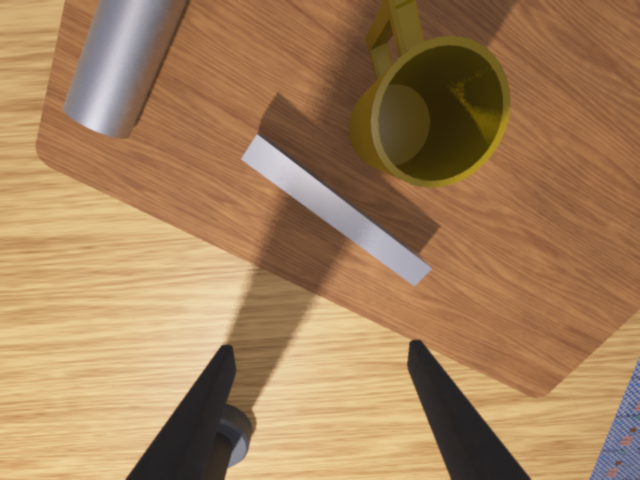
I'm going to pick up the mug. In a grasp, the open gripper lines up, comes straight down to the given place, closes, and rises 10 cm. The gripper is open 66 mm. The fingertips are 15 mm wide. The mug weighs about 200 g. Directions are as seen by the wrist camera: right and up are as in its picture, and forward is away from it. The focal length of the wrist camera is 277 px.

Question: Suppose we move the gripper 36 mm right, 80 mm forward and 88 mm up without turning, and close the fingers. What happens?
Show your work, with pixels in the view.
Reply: Open fingertips: [324, 175] and [423, 173]
Their height above the table: 55 mm
Way in: a finger hits the mug at [453, 183].
Answer: A finger hits the mug on the way in.

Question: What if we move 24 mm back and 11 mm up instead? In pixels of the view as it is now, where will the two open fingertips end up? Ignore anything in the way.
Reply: [209, 356] and [433, 350]

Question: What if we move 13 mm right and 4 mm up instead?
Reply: [267, 347] and [441, 343]

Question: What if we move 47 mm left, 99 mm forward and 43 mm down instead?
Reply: [212, 359] and [301, 357]

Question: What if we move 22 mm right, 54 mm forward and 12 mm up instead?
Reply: [301, 296] and [415, 293]
